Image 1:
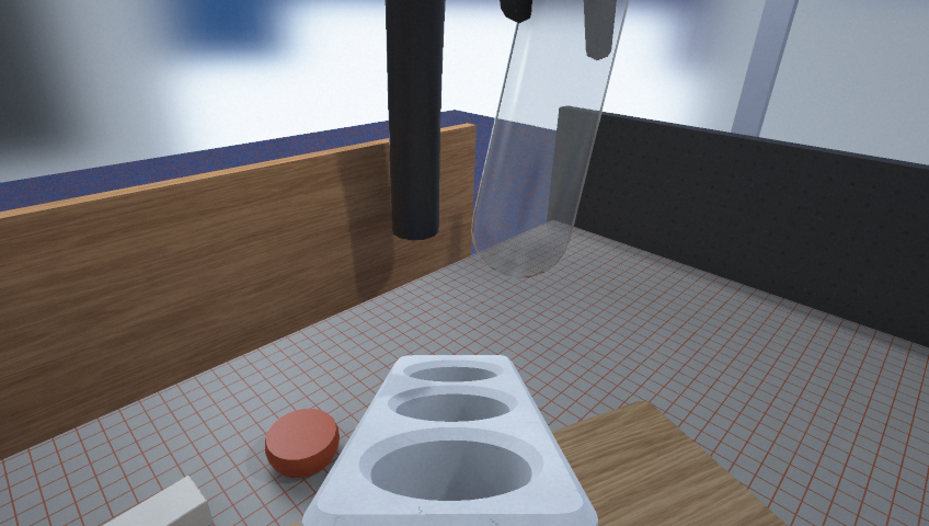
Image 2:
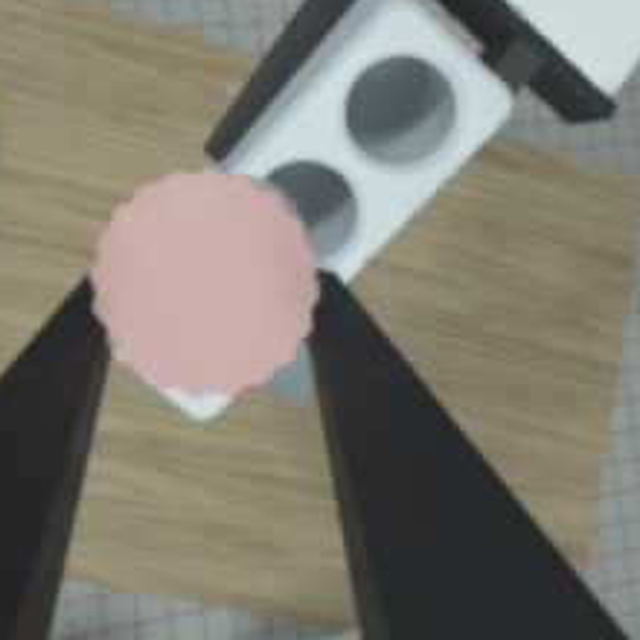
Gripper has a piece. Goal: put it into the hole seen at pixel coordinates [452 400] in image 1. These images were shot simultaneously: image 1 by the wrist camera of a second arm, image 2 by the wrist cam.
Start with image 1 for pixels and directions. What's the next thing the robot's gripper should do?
Tilt the piece's back end 13° left and 5° farther from the camera, pivoting on its tip. Move the piece 14.2 mm left and 6.4 mm closer to the camera. Then push it straight in.
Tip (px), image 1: [509, 276]
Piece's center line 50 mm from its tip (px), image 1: [556, 76]
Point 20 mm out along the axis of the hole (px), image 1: [452, 317]
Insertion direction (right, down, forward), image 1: [0.01, 1.00, -0.01]
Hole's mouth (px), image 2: [304, 215]
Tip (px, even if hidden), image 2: [248, 231]
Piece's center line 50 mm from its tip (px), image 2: [227, 255]
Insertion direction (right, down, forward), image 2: [0.02, -0.25, 0.97]
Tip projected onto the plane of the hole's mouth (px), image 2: [245, 194]
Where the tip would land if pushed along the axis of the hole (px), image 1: [510, 394]
